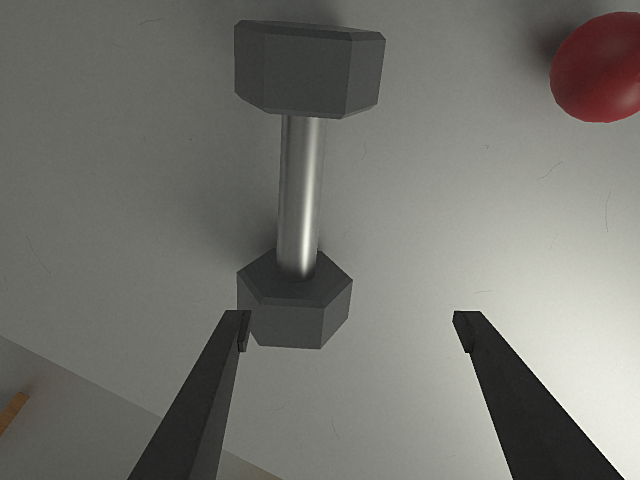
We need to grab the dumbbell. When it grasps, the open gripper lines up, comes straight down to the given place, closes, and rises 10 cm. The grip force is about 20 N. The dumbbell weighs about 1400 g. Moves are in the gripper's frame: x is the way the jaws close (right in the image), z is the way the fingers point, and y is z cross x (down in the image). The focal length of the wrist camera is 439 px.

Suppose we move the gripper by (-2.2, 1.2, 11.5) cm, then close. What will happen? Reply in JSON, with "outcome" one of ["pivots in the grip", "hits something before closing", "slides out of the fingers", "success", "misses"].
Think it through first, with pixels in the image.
Open fingertips: (241, 201) and (353, 202)
Their height above the table: 3.6 cm
Way in: clear.
The fingers overlap it by 0.7 cm from their tips.
They meet a corner or a slope.
That's too steep for friction to hold.
Answer: {"outcome": "slides out of the fingers"}
